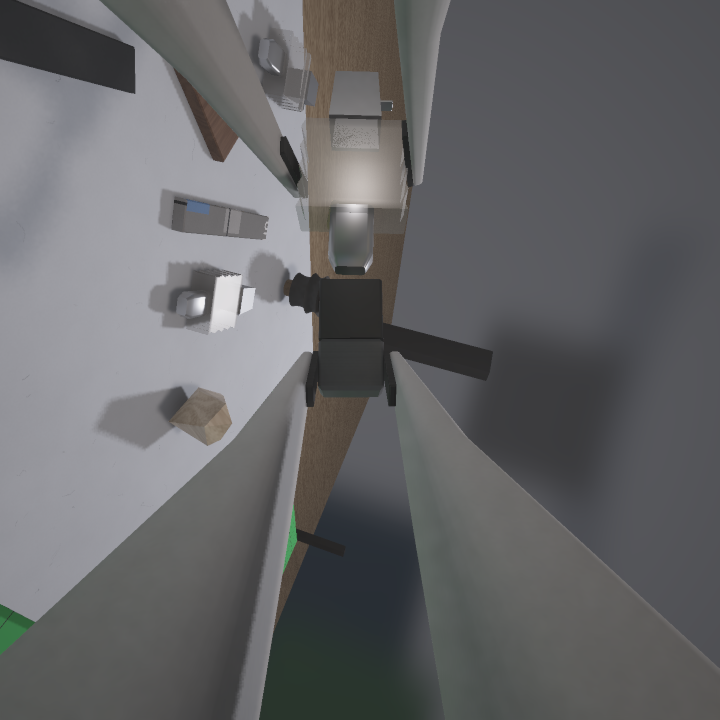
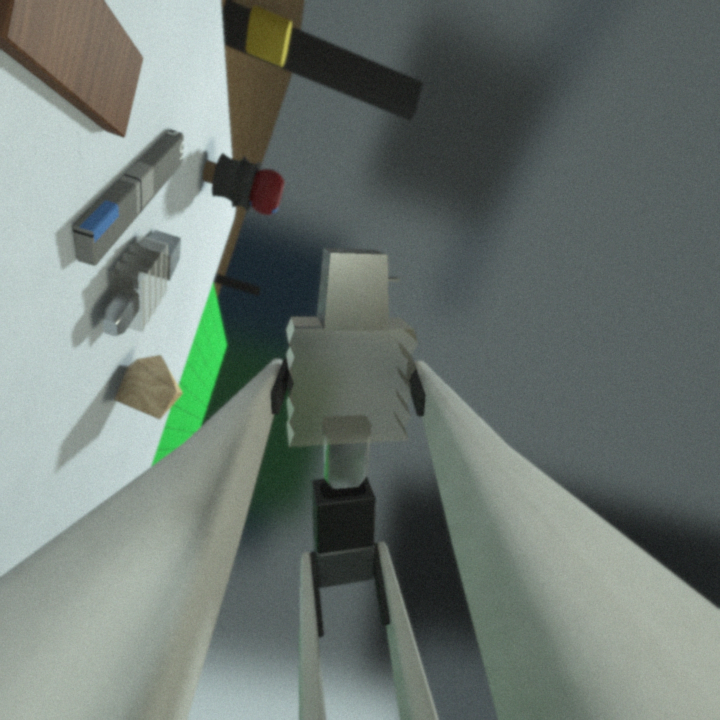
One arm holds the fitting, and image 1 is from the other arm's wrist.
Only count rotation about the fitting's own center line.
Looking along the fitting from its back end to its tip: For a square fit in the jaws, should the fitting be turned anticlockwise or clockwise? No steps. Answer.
Clockwise
